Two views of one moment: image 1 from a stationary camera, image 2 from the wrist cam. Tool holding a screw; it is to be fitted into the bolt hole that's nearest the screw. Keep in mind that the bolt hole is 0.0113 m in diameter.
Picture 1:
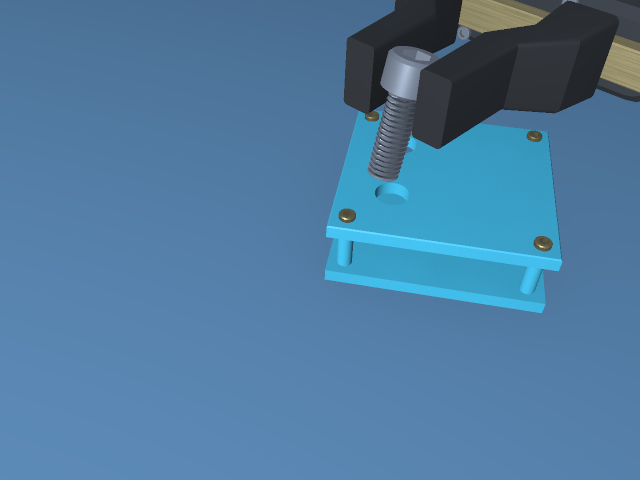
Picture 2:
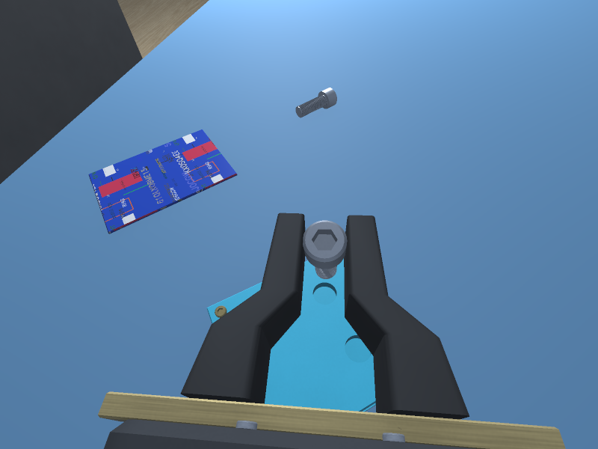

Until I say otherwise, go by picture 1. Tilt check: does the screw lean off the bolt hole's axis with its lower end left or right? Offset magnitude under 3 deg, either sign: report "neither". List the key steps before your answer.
Lower end at (382, 173)
30 mm back along its center line: (409, 80)
If it were straight, that would be at (391, 86)
The difference has a component of 16.9 px right
At about 3.64 px/mm, that's 16.9 / 3.64 = 4.6 mm
Its upper end leans asin(4.6 / 30) = 9° that way, so its lower end points left
Answer: left
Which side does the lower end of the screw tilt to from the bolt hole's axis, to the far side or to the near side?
near side
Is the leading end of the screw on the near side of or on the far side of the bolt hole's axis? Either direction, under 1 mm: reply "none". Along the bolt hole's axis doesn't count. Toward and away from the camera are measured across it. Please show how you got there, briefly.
Picture 1: lower end at (382, 173), bolt hole at (392, 193)
Picture 2: lower end at (326, 268), bolt hole at (324, 293)
Let g be the gap along the axis, d the offset away from picture 1's camera, and s the offset to the right in picture 1
s ≈ -3.8 mm
In picture 1 it looks 5.7 mm out along the axis: 0.77 g + 0.63 d + 0.01 s = 5.7
In picture 2 it looks 10.9 mm out along the axis: 0.42 g - 0.75 d - 0.51 s = 10.9
Solving: g = 11.8 mm, d = -5.3 mm
Answer: near side
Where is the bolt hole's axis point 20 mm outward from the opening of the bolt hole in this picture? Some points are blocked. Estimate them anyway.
(398, 142)
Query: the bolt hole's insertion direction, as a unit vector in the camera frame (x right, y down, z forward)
[-0.02, 0.72, 0.69]
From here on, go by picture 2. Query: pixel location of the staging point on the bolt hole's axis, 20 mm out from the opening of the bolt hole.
(325, 272)
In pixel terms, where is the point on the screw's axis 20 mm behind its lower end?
(325, 255)
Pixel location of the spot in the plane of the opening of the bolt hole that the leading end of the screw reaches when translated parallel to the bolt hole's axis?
(325, 280)
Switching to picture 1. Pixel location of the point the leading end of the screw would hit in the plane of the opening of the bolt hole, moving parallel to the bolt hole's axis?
(379, 203)
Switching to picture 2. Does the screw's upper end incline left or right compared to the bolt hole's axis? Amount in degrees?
left, 1 deg
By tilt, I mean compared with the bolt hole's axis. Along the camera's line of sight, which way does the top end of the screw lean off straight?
Toward the camera
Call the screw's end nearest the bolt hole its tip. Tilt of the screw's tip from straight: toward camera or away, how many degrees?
Away, 14°
